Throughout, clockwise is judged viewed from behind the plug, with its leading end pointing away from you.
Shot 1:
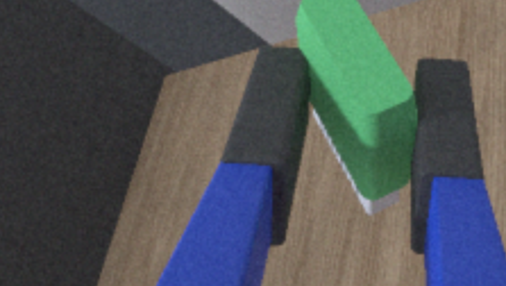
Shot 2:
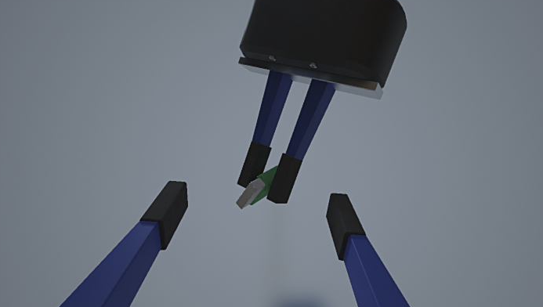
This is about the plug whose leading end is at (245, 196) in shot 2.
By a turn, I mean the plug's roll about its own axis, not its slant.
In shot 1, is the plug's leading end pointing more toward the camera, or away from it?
Away
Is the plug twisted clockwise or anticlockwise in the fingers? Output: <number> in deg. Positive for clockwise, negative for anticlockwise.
-31
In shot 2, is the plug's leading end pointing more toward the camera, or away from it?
Toward
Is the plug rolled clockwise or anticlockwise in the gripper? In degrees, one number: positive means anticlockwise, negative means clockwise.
+31
